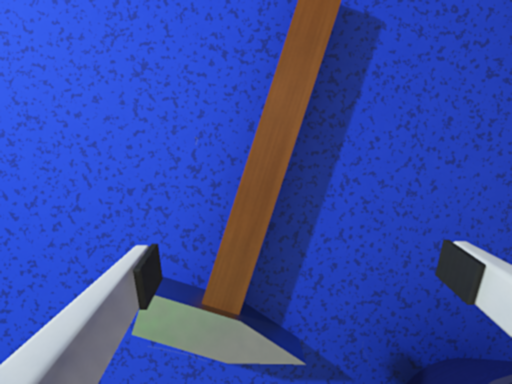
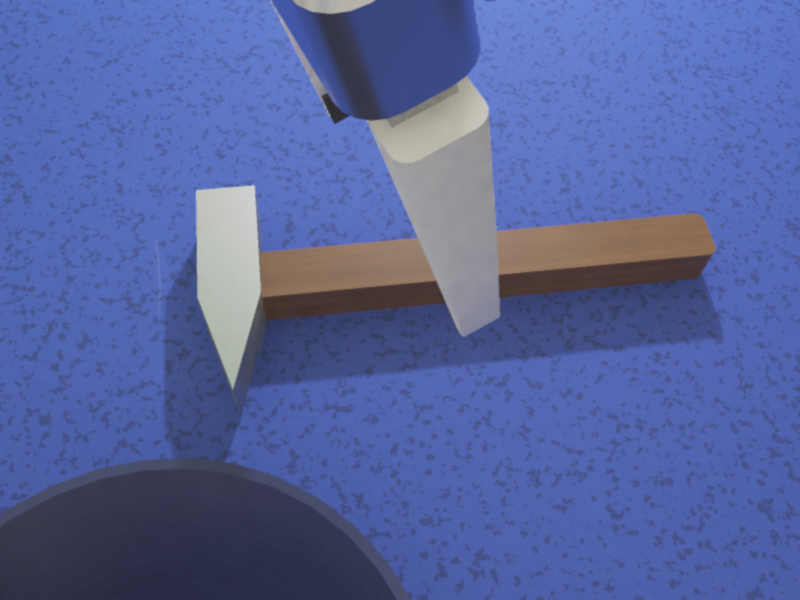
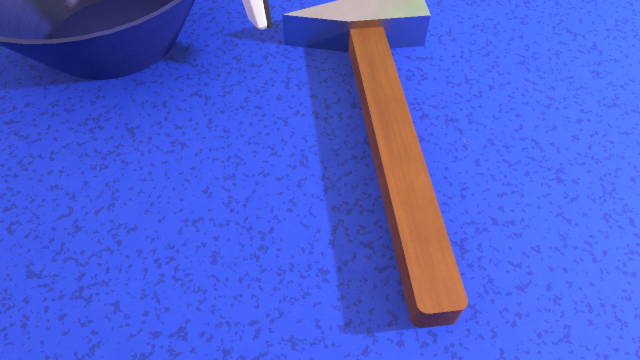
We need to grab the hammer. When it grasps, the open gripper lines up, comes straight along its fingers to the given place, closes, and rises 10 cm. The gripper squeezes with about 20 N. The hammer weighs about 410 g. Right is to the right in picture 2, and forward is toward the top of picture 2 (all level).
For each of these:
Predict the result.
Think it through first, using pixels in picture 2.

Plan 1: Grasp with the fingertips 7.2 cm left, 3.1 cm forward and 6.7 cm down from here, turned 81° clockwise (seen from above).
Open fingertips: [133, 295] and [325, 196]
Their height above the table: 1.2 cm
Way in: clear.
The fingers overlap it by 1.5 cm from their tips.
Width at the pads: 3.6 cm
Once gripped, the pads press on it head-on.
Weight: about 410 g
Center of mass: [262, 277]
The pads can hold that.
Answer: It's held firmly, and lifts cleanly.
